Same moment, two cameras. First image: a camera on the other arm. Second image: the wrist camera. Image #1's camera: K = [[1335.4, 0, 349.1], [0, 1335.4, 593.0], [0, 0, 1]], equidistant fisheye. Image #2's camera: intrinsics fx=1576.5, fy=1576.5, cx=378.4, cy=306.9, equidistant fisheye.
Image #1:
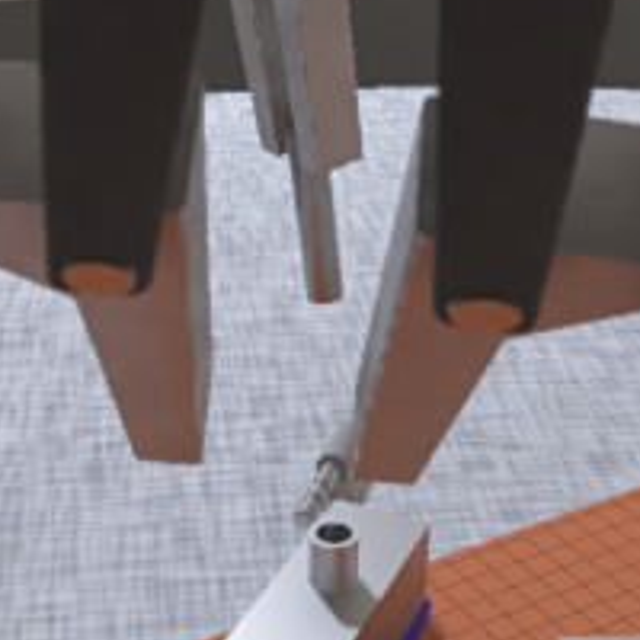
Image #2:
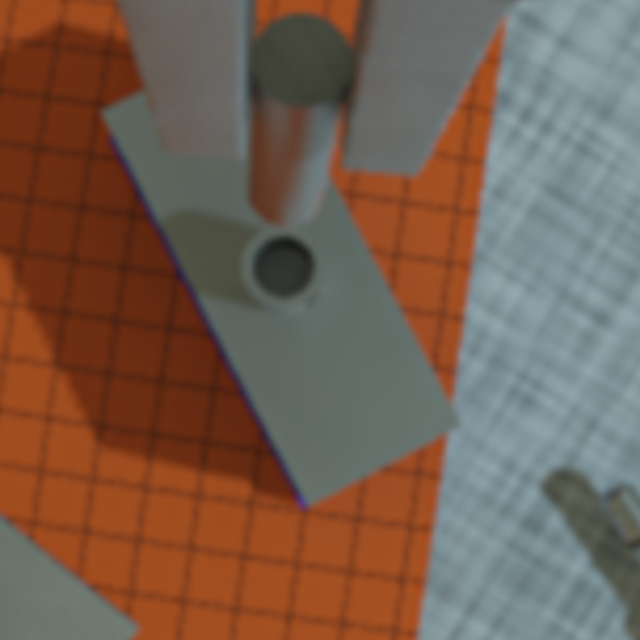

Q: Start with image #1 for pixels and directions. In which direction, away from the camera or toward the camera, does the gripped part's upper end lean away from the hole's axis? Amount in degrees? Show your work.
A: Lower end at (325,295)
20 mm back along its center line: (314,205)
If it were straight, that would be at (326,203)
The difference has a component of 1.8 px toward the camera
At about 1.75 px/mm, that's 1.8 / 1.75 = 1.0 mm
Its upper end leans asin(1.0 / 20) = 3° that way, so its lower end points away from the camera
Answer: toward, 3 deg
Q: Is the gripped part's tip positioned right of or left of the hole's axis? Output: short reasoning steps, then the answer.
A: Lower end at (325,295), hole at (333,532)
Gap along the axis ≈ 59.1 mm
Pushed straight in, it lands at (323,536)
Its miss has a component of 9.9 px left
Scale that way ≈ 4.43 px/mm
Offset = 9.9 / 4.43 = 2.2 mm
Answer: left
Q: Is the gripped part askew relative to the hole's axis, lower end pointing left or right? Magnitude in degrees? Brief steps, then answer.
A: Lower end at (325,295)
20 mm back along its center line: (314,205)
If it were straight, that would be at (326,203)
The difference has a component of 11.4 px left
At about 5.13 px/mm, that's 11.4 / 5.13 = 2.2 mm
Its upper end leans asin(2.2 / 20) = 6° that way, so its lower end points right
Answer: right, 6 deg
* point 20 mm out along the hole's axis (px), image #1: (334,457)
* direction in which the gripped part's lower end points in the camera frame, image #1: [0.10, 0.76, 0.64]
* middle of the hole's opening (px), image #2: (283,266)
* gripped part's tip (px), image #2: (285,189)
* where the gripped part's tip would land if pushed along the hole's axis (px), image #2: (285,247)
